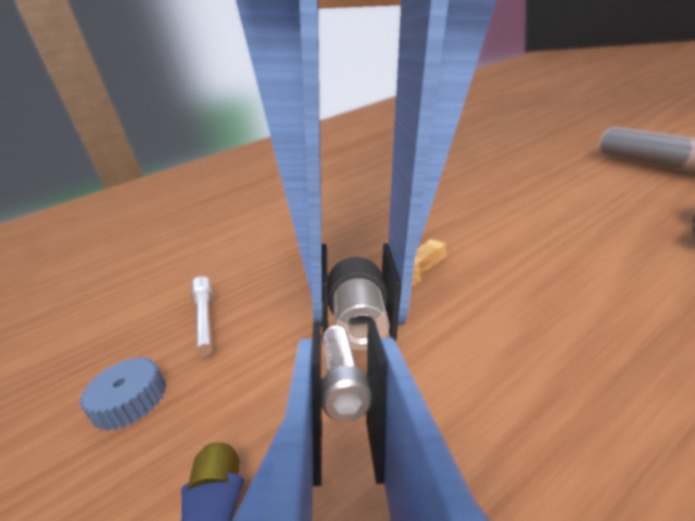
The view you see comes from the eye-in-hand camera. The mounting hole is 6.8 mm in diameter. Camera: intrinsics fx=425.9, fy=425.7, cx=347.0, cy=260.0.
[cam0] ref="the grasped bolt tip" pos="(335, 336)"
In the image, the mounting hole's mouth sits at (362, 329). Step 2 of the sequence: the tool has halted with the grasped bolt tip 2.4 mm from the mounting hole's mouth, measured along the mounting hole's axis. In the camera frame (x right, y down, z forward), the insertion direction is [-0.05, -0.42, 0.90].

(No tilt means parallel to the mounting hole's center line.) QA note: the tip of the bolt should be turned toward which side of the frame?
Right
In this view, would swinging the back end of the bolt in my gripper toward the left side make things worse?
No
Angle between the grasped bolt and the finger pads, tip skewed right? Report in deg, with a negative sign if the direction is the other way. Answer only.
-4
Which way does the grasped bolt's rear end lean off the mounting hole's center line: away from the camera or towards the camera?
Towards
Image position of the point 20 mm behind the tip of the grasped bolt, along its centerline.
(345, 392)
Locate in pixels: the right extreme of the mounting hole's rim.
(376, 327)
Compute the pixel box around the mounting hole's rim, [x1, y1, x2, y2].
[347, 317, 376, 340]
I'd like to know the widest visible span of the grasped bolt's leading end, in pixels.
25 px
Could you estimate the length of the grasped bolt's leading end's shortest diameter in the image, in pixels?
21 px
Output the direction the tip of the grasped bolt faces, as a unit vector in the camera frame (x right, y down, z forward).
[-0.12, -0.36, 0.93]
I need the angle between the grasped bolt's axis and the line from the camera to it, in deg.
32°
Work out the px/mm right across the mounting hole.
4.2
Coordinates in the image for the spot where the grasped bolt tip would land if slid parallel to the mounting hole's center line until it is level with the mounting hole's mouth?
(335, 330)
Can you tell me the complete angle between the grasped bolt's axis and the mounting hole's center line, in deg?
5°
